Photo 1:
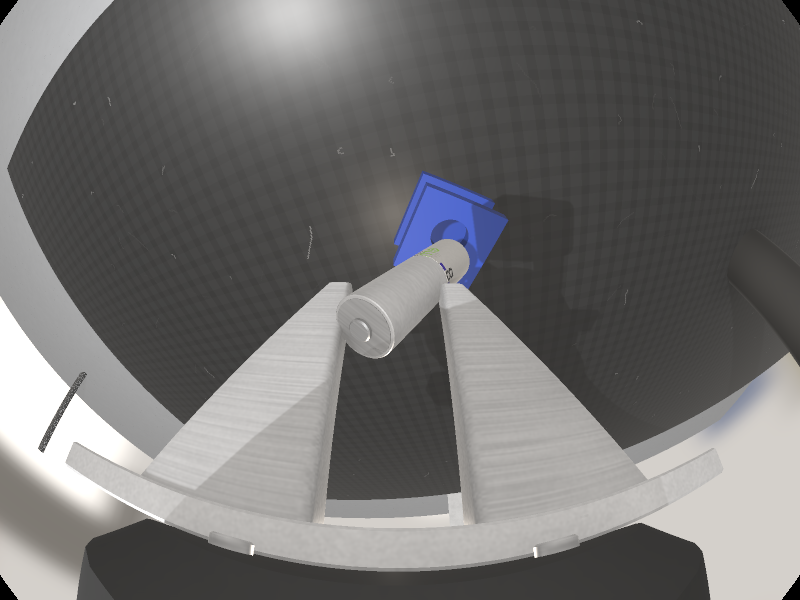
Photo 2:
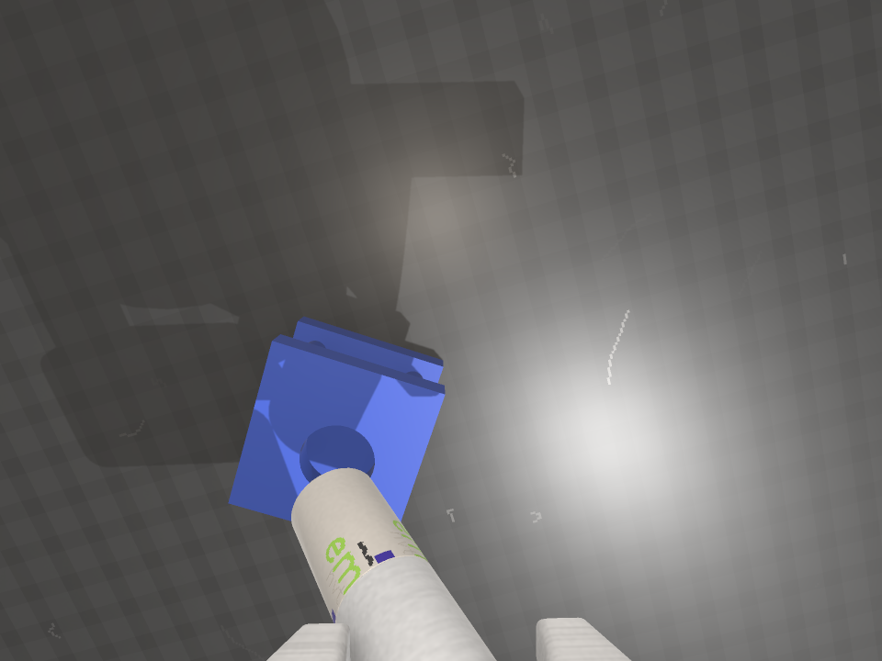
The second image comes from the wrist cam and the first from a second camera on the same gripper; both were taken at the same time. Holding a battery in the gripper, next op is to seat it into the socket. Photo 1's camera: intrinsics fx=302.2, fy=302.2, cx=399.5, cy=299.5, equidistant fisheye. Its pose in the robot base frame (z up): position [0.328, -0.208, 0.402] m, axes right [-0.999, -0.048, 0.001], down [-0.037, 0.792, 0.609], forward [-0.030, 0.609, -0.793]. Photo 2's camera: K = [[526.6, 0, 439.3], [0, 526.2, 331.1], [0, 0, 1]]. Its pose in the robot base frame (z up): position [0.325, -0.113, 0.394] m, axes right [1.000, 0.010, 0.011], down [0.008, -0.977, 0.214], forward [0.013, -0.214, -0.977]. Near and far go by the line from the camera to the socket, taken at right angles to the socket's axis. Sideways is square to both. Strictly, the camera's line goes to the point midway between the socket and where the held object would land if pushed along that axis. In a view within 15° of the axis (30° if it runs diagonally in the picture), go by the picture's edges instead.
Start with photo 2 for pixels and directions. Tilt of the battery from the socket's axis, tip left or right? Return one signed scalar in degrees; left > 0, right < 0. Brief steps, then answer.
Tip at (334, 504)
20 mm back along its center line: (383, 594)
If it were straight, that would be at (305, 588)
The difference has a component of 77.8 px right
At about 7.63 px/mm, that's 77.8 / 7.63 = 10.2 mm
Its tail end leans asin(10.2 / 20) = 31° that way, so its tip points left
So: 31
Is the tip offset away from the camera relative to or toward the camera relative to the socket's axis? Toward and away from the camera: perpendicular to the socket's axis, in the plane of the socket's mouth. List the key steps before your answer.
Photo 2: tip at (334, 504), socket at (337, 460)
Photo 1: tip at (449, 259), socket at (449, 237)
Let g be the gap along the axis, d the offset away from photo 2's camera, and s the offset to the right in photo 2
s ≈ 2.2 mm
In photo 2 it looks 6.7 mm out along the axis: 0.47 g + 0.88 d - 0.02 s = 6.7
In photo 1 it looks 7.0 mm out along the axis: 0.46 g - 0.64 d - 0.62 s = 7.0
Solving: g = 16.5 mm, d = -1.2 mm
So: toward
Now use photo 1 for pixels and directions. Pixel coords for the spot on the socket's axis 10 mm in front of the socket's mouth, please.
(453, 249)
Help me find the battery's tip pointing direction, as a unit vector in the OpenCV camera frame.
[0.48, -0.38, 0.79]
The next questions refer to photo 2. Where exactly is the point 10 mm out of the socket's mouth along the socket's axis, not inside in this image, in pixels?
(327, 486)
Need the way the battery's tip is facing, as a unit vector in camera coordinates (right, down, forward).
[-0.49, -0.34, 0.80]
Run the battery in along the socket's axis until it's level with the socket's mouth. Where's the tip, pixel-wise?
(349, 458)
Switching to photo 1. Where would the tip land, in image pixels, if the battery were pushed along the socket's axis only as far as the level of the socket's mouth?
(443, 237)
